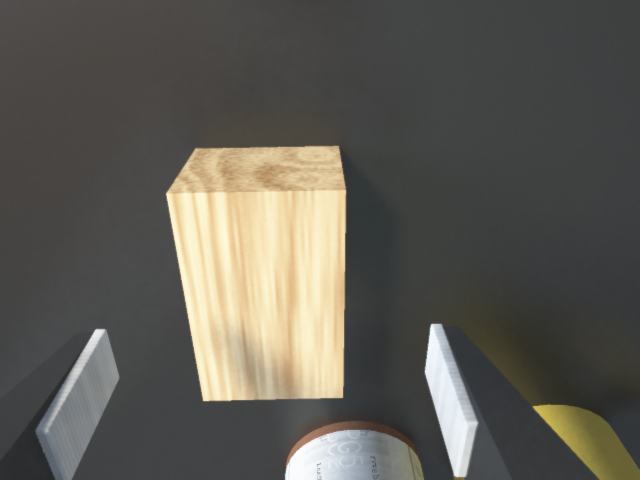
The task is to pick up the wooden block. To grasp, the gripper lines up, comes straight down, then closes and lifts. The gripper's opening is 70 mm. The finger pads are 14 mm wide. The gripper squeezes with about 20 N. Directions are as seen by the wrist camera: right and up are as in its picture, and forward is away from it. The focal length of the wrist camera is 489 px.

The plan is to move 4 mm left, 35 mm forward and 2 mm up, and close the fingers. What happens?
The fingers miss it, and close on air.
